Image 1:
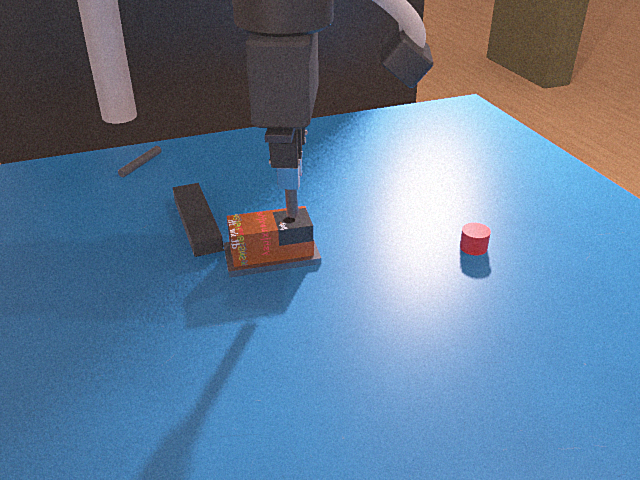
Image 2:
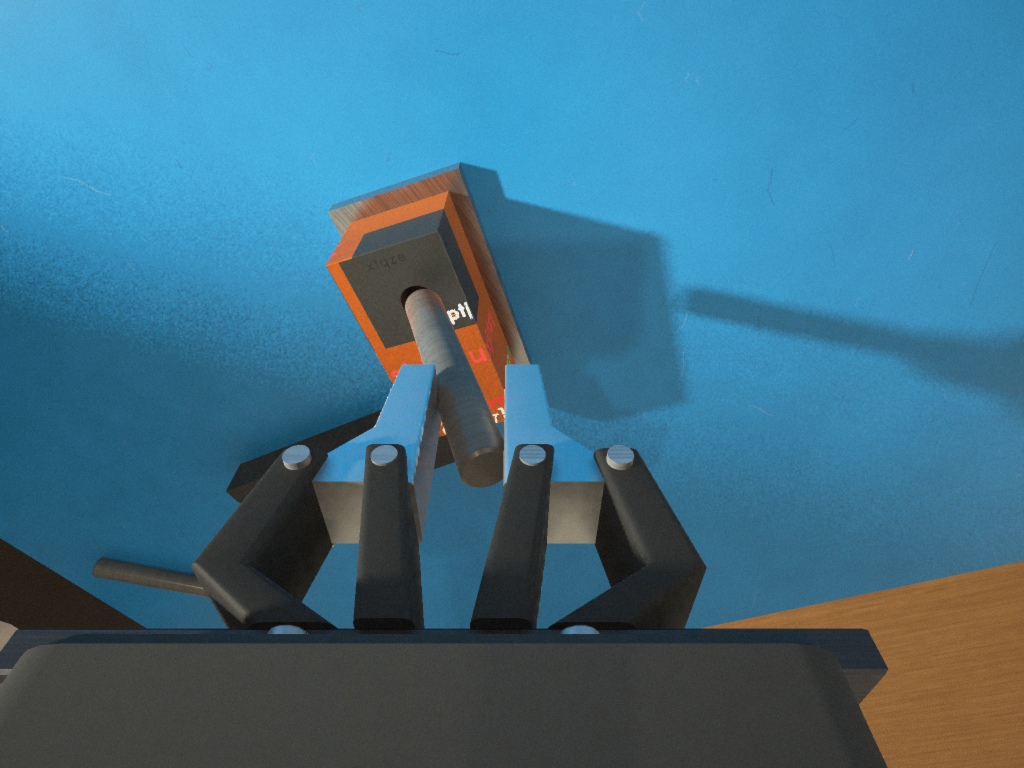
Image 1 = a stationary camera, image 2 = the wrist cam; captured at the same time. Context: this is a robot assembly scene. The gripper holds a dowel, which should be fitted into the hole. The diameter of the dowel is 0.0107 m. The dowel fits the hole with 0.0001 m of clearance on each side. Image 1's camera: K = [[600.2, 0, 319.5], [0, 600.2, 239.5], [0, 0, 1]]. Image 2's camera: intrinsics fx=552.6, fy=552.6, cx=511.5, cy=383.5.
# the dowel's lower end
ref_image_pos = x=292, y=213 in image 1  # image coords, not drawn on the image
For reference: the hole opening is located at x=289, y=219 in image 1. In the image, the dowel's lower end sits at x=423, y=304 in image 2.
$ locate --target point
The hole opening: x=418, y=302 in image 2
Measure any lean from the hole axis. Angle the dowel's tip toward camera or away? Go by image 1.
toward
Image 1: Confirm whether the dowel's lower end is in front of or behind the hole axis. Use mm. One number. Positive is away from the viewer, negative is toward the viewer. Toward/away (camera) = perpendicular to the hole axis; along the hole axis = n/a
-3.4
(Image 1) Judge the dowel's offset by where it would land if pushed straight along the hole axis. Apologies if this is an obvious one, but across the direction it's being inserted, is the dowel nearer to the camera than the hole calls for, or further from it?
nearer
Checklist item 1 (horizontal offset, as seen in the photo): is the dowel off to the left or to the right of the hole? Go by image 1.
Right
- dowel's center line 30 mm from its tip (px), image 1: x=291, y=191
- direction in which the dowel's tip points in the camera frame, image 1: [0.01, 0.62, 0.79]
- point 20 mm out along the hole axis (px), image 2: x=409, y=337
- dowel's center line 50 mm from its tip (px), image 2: x=463, y=408
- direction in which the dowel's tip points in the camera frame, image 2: [-0.30, -0.57, 0.76]
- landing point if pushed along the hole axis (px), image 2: x=426, y=290
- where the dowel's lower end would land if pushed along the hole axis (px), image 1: x=293, y=221
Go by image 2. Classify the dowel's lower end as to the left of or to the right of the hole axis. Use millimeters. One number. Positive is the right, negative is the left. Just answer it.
1.5
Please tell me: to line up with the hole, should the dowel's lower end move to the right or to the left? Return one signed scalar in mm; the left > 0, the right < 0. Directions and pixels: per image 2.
1.5
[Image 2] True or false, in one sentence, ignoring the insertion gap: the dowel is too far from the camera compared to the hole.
False, it is not too far from the camera.
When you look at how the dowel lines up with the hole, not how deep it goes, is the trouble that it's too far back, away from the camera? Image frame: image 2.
No
